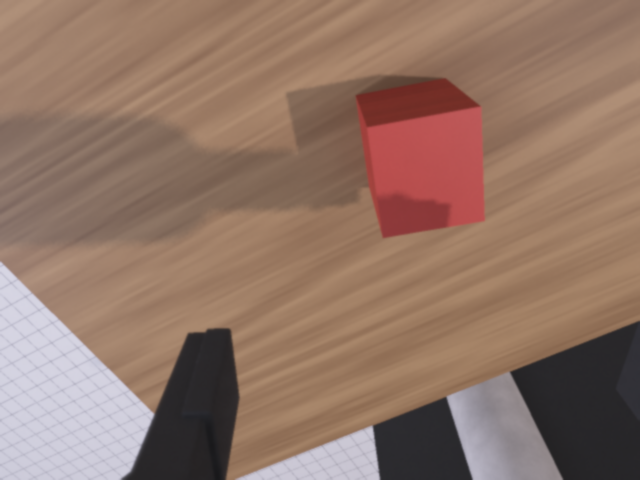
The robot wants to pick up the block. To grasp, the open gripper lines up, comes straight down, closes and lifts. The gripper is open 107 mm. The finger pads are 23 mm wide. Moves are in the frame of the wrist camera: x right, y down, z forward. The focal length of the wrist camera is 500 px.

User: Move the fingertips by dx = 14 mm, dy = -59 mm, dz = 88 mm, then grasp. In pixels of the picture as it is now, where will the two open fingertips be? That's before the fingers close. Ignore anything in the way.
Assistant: (300, 185) and (537, 179)

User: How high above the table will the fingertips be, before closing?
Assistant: 23 mm

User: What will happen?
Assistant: It's held firmly, and lifts cleanly.

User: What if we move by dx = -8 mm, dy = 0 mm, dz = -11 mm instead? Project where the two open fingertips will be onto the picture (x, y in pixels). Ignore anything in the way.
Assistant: (198, 375) and (623, 364)

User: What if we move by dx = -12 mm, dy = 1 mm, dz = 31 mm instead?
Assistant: (216, 344) and (535, 336)

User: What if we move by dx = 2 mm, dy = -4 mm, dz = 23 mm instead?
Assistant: (254, 334) and (587, 325)

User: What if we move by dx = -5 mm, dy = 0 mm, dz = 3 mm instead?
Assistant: (218, 362) and (601, 352)

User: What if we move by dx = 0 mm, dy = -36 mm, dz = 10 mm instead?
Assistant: (241, 232) and (604, 224)

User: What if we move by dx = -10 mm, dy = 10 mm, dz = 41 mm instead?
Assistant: (228, 363) and (528, 356)
